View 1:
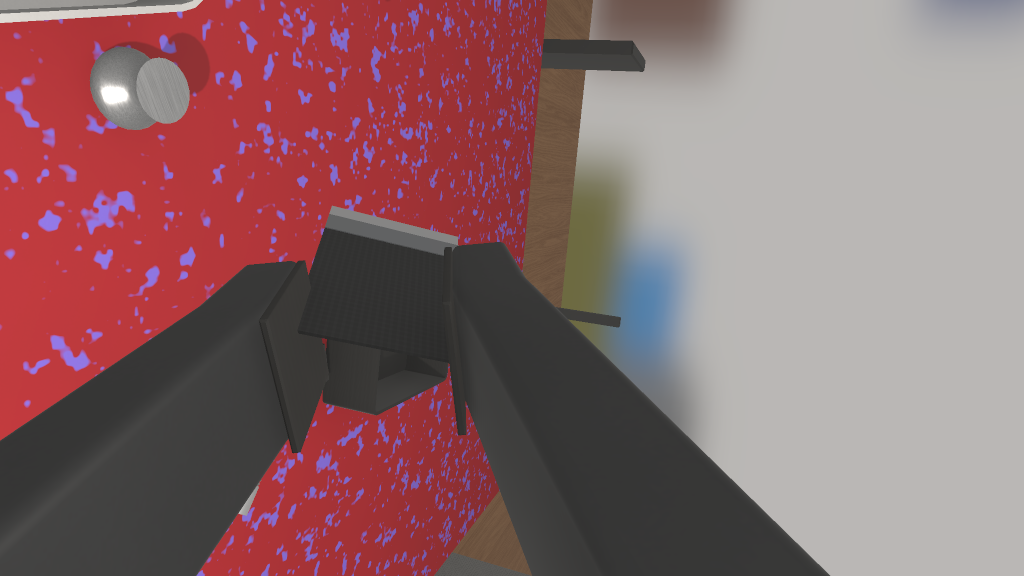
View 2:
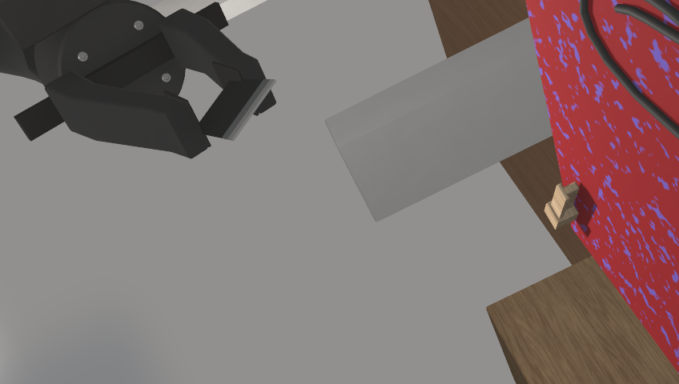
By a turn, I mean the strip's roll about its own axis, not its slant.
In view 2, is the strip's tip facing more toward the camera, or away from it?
toward
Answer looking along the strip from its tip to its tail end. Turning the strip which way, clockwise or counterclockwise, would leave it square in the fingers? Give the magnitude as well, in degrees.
22° clockwise
